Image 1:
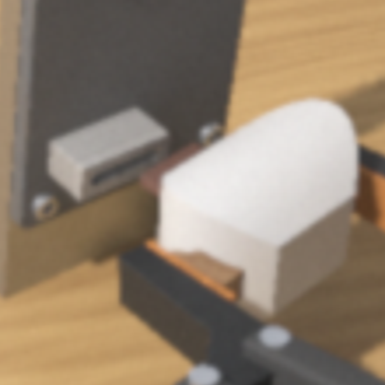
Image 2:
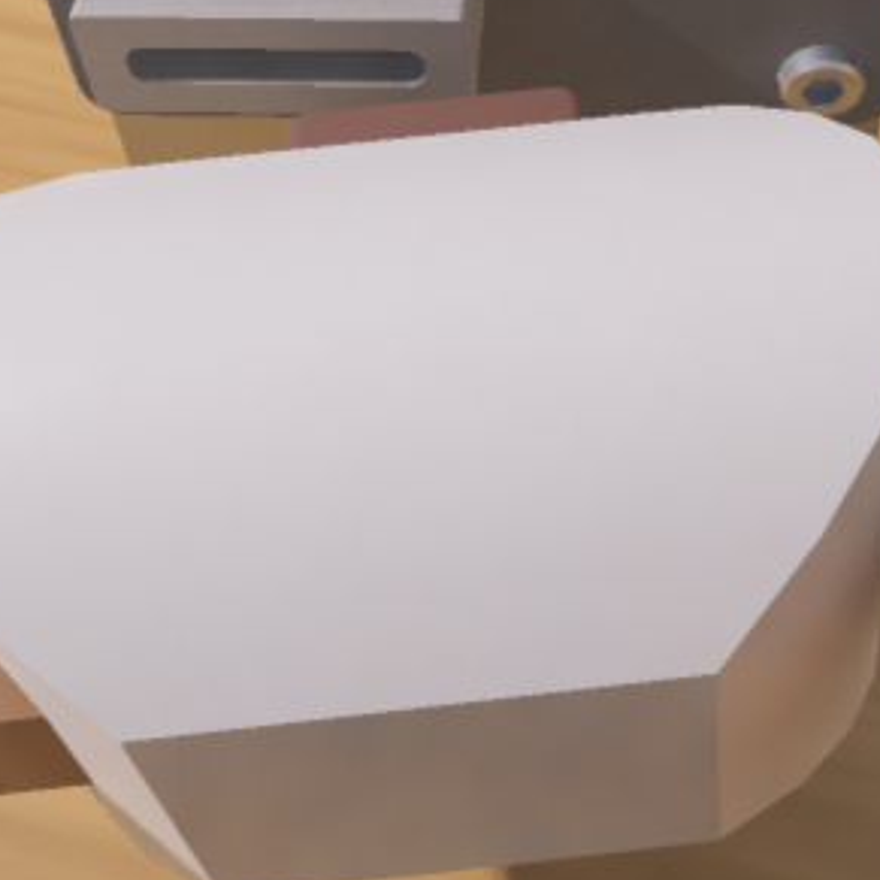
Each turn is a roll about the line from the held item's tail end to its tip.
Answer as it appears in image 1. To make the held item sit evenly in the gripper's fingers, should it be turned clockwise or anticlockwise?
clockwise
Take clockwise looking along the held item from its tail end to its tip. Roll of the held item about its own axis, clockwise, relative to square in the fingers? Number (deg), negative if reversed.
-3.1
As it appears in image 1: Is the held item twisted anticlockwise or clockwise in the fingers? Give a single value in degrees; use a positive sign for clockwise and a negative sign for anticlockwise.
-3.1
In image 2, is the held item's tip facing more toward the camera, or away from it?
away
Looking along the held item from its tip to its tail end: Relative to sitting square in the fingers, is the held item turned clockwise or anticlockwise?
clockwise
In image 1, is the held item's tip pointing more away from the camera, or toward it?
away
